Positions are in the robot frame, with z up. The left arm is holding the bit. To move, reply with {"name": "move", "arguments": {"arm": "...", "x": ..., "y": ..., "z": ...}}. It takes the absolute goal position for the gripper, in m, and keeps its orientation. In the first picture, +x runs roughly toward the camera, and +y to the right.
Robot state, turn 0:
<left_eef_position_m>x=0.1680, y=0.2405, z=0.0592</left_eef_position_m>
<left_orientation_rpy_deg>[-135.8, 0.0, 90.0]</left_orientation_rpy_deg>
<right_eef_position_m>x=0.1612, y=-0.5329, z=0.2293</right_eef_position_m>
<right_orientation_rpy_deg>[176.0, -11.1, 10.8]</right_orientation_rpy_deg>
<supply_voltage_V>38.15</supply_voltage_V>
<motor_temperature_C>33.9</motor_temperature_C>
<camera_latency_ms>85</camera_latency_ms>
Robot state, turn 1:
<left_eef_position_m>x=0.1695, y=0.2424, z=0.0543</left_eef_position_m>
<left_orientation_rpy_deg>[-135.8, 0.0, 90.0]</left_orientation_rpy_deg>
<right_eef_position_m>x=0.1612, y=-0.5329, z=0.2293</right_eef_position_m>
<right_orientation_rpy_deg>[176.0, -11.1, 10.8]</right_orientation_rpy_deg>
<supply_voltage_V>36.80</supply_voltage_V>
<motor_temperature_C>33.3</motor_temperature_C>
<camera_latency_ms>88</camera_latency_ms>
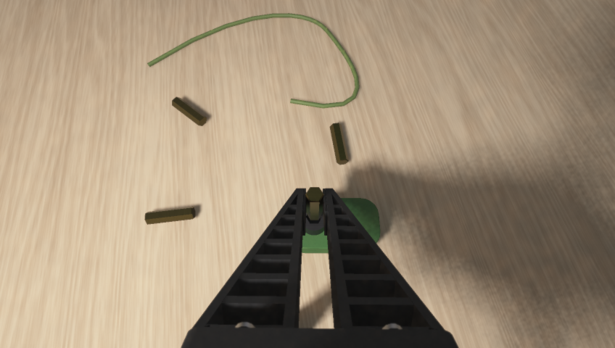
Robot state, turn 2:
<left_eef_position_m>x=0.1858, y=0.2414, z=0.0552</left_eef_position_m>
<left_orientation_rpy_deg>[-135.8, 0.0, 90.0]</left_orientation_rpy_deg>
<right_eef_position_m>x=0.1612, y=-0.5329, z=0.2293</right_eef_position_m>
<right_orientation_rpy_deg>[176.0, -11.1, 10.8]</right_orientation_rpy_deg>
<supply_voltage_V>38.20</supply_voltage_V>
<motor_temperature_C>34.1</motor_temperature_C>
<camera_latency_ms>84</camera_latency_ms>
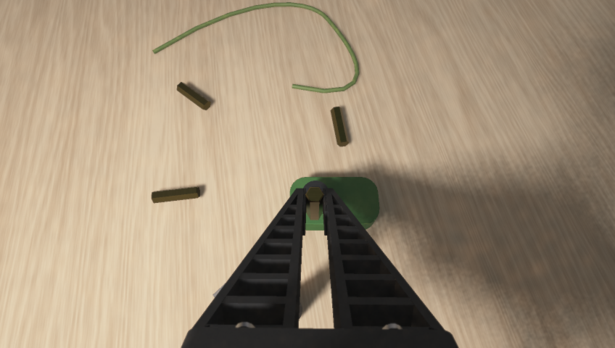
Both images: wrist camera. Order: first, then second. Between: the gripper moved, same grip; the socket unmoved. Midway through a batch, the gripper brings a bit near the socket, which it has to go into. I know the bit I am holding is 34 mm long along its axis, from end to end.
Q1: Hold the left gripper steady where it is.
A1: {"name": "move", "arguments": {"arm": "left", "x": 0.1858, "y": 0.2414, "z": 0.0552}}
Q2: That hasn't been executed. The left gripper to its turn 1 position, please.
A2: {"name": "move", "arguments": {"arm": "left", "x": 0.1695, "y": 0.2424, "z": 0.0543}}
